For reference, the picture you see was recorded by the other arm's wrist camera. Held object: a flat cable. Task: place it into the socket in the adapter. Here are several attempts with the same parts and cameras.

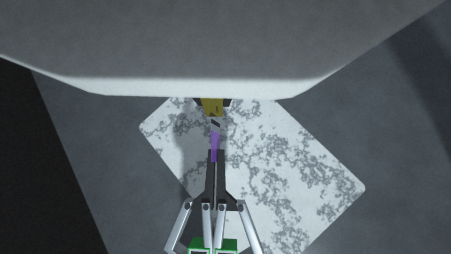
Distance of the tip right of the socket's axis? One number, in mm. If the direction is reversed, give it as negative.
-0.7
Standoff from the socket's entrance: 8.2 mm

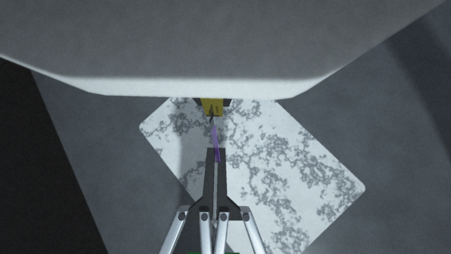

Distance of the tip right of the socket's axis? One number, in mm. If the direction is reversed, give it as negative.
-4.9
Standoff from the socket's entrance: 8.9 mm

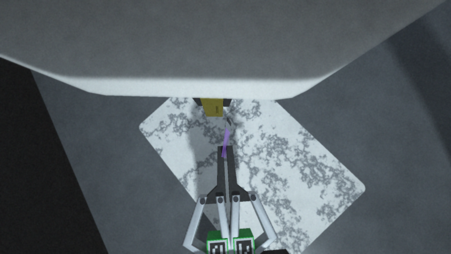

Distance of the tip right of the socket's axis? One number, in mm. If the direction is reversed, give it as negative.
11.7
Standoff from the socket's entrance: 4.6 mm

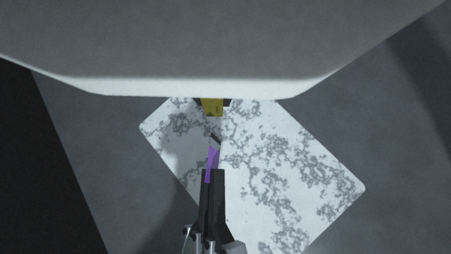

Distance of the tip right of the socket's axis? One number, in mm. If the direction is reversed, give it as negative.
0.3
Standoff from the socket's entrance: 24.5 mm
